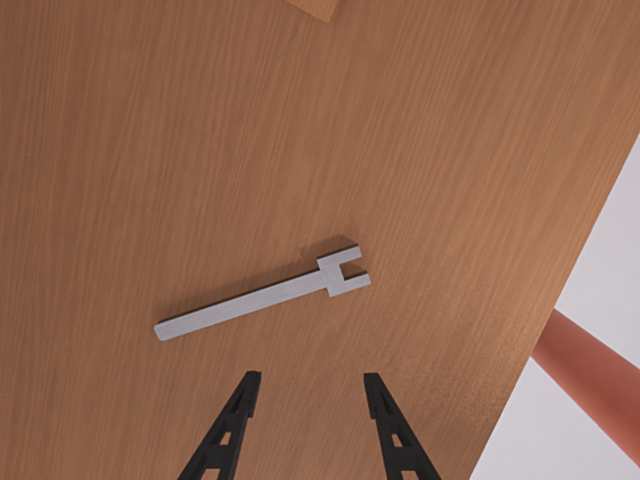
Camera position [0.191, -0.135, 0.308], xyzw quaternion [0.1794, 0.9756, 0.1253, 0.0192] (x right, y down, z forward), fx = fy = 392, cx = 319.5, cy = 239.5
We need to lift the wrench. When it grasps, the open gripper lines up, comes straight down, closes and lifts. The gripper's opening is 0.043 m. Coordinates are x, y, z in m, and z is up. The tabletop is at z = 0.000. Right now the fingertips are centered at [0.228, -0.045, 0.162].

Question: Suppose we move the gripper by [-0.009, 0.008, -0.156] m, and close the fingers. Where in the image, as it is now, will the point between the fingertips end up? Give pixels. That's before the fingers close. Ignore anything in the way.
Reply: [329, 267]

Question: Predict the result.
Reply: It's held firmly, and lifts cleanly.

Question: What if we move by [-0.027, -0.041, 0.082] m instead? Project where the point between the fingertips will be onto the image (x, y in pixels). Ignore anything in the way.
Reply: [361, 407]

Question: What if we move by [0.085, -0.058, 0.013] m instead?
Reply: [43, 340]

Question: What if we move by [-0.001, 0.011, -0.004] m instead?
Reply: [324, 389]

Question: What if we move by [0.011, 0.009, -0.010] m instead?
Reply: [296, 386]

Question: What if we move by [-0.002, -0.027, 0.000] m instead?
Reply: [292, 320]

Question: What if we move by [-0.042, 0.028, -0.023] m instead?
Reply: [414, 367]

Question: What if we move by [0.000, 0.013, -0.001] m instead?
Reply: [323, 399]

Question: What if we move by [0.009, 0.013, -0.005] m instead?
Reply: [303, 400]
